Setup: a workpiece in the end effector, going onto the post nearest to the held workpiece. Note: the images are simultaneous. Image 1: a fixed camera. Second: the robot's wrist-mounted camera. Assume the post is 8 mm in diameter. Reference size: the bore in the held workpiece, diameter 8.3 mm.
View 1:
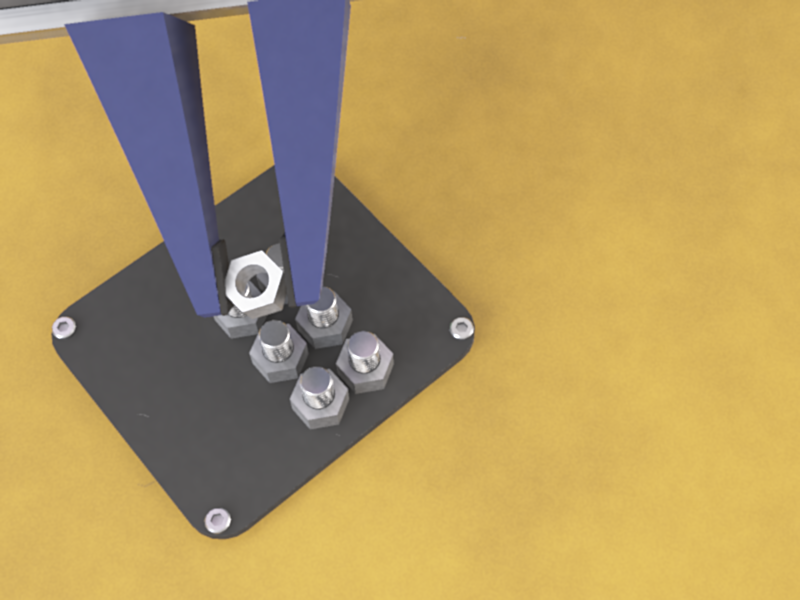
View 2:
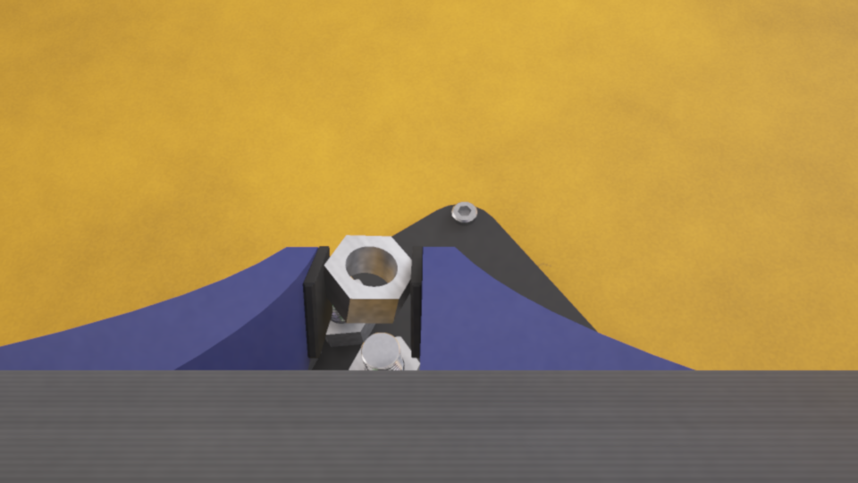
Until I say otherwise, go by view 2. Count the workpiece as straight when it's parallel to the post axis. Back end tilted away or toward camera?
away

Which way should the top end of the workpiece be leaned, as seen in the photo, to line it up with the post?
Left

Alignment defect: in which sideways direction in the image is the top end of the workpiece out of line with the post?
Right
